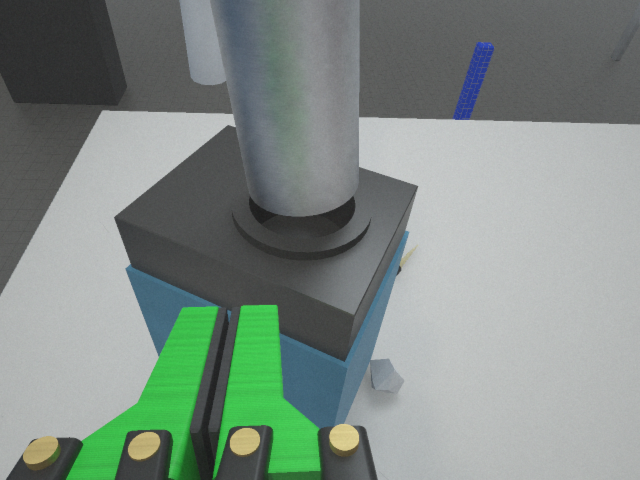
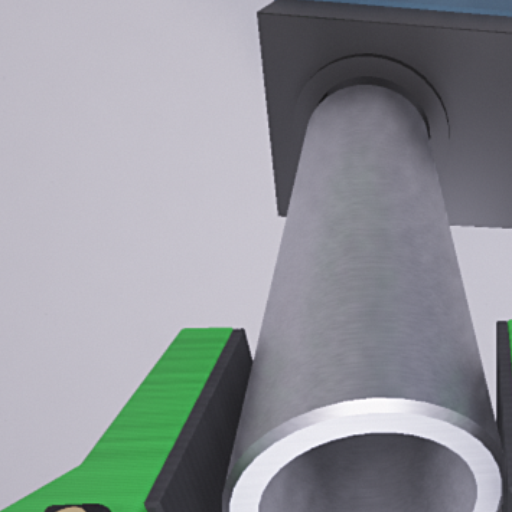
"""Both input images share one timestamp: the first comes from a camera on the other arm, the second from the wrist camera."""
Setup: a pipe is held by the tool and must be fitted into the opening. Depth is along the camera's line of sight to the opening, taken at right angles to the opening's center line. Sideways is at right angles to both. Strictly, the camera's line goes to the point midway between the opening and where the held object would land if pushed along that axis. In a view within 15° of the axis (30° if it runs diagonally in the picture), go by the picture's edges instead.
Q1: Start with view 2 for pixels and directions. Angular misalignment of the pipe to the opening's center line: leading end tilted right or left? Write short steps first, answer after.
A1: Leading end at (368, 143)
50 mm back along its center line: (369, 218)
If it were straight, that would be at (341, 218)
The difference has a component of 26.2 px right
At about 4.09 px/mm, that's 26.2 / 4.09 = 6.4 mm
Its rear end leans asin(6.4 / 50) = 7° that way, so its leading end points left
Final answer: Left
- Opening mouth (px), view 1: (302, 200)
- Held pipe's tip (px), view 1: (303, 181)
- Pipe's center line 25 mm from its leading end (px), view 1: (297, 115)
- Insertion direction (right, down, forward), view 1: [-0.07, 0.70, 0.71]
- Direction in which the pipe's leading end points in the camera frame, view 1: [0.06, 0.74, 0.67]
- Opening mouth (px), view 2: (371, 133)
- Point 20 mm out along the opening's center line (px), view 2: (363, 157)
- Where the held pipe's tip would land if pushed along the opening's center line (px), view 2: (372, 133)
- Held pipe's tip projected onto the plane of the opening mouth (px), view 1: (302, 200)
